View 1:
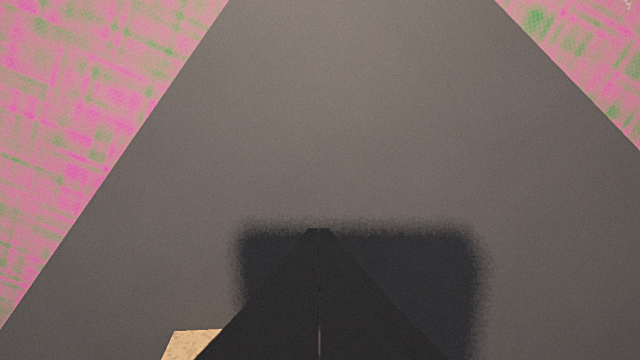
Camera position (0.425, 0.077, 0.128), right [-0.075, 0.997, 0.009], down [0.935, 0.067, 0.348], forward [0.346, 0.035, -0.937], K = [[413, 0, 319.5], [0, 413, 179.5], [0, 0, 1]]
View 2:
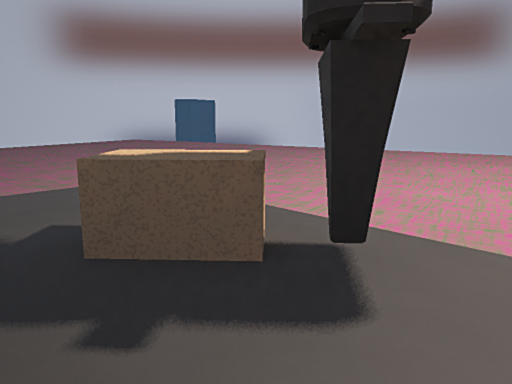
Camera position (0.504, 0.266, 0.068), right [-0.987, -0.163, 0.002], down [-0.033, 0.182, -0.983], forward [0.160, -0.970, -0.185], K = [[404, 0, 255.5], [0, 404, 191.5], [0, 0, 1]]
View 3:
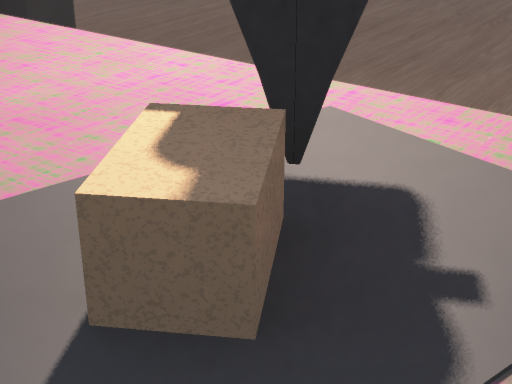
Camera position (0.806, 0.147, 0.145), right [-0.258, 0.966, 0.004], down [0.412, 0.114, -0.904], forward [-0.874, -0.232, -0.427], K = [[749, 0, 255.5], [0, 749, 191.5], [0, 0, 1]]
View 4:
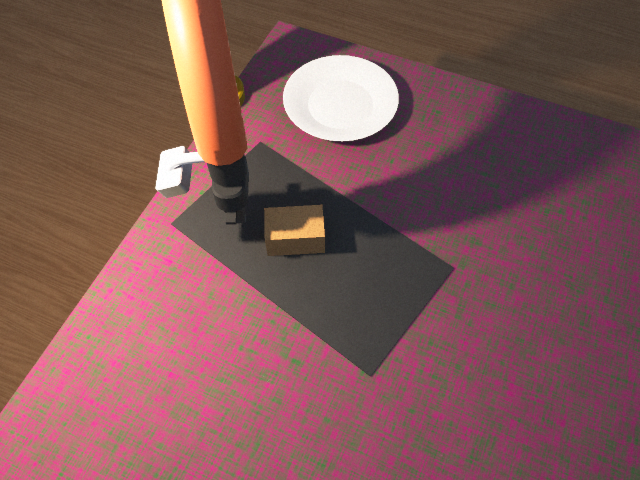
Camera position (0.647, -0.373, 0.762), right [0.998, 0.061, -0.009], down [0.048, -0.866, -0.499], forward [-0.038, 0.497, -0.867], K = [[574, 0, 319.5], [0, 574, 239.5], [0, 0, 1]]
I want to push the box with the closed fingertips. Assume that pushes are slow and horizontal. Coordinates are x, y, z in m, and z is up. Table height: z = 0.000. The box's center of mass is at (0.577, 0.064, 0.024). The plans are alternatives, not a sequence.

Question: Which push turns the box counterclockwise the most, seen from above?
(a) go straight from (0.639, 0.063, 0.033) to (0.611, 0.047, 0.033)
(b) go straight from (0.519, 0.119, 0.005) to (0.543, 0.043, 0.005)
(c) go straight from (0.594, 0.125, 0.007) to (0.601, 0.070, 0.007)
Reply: (b)

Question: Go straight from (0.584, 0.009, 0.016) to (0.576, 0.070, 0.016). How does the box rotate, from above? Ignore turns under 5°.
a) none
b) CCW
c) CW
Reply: a

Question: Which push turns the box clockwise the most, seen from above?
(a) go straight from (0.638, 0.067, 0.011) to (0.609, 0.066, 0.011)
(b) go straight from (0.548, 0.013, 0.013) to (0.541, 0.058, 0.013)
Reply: (b)

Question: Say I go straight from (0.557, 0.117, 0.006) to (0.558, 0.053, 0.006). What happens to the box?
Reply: It slides, and turns counterclockwise by about 35° (seen from above).
